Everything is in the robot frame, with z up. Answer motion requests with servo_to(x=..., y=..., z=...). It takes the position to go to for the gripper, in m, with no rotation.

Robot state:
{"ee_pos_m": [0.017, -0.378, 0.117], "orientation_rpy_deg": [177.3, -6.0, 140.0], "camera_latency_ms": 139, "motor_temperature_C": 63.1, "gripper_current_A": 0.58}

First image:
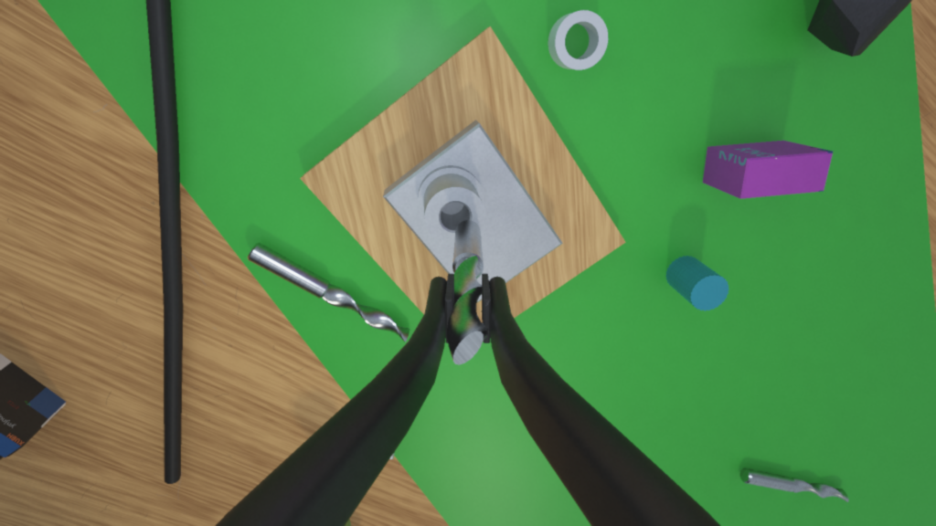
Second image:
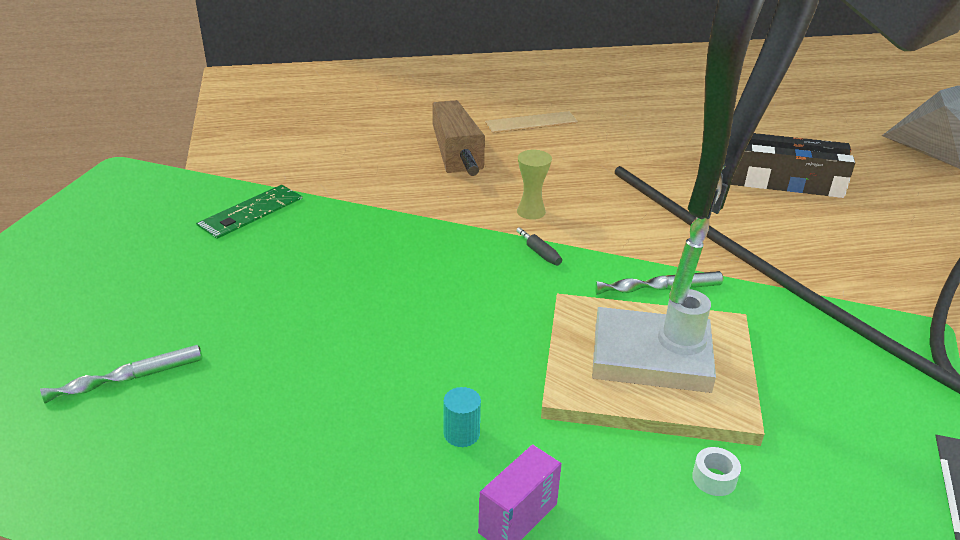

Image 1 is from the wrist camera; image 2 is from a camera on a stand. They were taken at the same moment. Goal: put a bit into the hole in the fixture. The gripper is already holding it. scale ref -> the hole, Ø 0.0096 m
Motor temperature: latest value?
63.1 C
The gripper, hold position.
servo_to(x=0.017, y=-0.378, z=0.117)
